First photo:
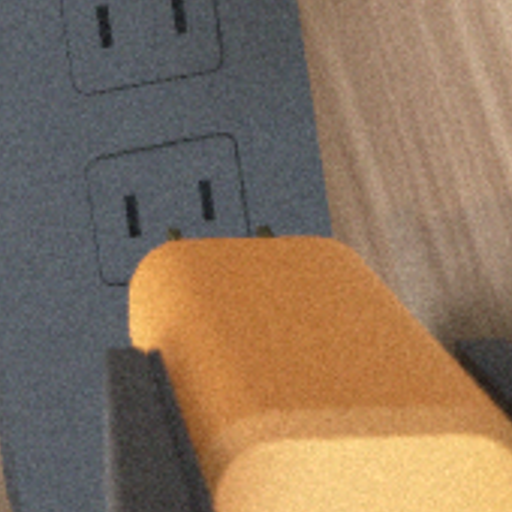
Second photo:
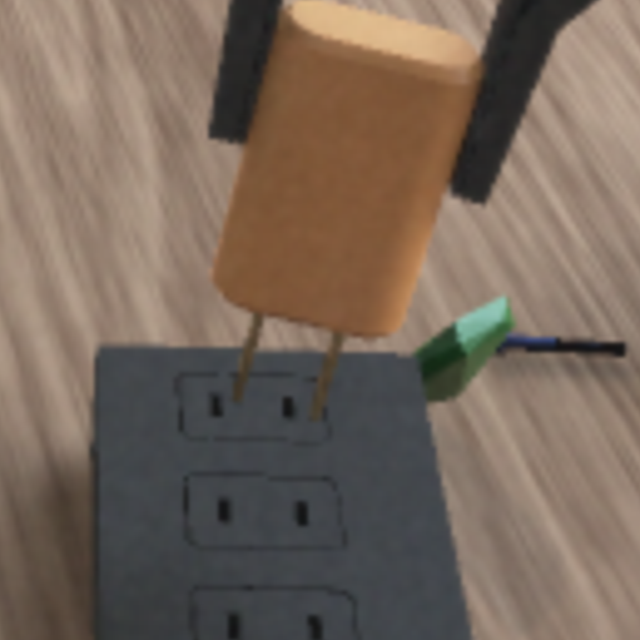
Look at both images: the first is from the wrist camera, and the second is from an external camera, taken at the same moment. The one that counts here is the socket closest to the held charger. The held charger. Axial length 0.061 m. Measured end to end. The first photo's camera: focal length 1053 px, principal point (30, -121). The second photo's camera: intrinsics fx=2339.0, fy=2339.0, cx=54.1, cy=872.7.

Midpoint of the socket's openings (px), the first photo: (170, 208)
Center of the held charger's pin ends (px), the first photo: (216, 247)
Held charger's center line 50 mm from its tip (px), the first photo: (332, 446)
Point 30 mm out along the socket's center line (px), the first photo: (241, 266)
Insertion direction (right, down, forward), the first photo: [-0.19, 0.05, 0.98]
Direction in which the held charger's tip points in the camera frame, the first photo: [-0.04, -0.03, 1.00]
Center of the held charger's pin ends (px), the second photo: (275, 403)
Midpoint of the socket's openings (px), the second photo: (263, 511)
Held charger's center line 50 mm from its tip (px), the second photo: (363, 104)
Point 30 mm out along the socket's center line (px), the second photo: (281, 353)
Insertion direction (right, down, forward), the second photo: [-0.04, 0.71, 0.70]
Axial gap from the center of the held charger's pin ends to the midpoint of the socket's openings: 20.7 mm
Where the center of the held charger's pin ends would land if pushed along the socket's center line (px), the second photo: (263, 511)
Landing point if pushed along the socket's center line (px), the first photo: (170, 209)
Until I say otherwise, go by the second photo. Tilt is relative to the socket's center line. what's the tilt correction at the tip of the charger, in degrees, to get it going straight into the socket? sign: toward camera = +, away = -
-4°
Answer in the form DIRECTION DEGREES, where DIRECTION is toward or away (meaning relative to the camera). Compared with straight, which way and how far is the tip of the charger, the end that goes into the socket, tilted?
toward 4
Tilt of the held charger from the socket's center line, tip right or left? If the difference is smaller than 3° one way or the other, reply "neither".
Left
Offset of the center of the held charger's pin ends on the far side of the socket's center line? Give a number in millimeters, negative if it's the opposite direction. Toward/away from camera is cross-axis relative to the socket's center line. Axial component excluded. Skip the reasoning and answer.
+0.2
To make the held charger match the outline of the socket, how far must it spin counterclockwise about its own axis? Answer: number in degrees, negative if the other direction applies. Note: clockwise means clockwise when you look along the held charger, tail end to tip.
+8
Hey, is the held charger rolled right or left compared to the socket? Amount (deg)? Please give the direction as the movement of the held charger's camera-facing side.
Left, 8°
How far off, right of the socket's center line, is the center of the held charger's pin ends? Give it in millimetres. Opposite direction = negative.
0.0
